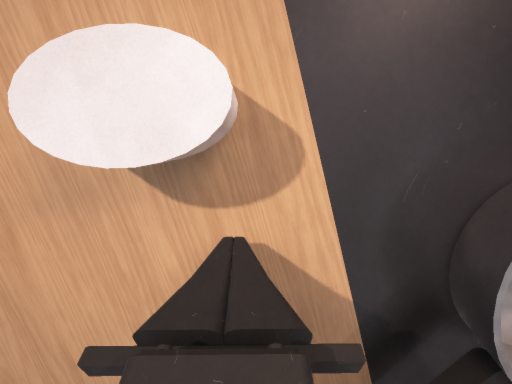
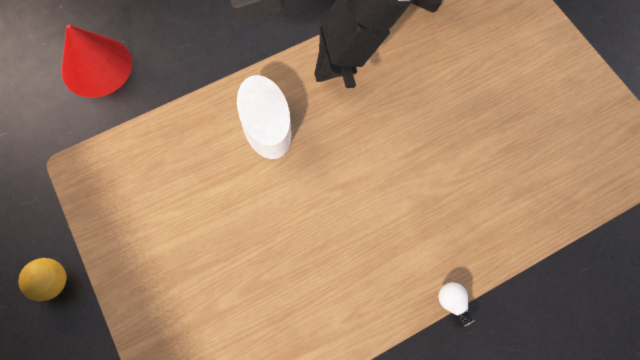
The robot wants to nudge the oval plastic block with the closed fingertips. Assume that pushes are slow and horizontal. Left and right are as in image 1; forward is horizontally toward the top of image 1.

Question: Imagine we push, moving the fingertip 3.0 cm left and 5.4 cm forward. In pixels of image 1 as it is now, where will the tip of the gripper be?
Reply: (169, 137)

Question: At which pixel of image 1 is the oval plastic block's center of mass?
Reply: (141, 106)

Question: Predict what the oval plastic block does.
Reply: It slides along with almost no turn.
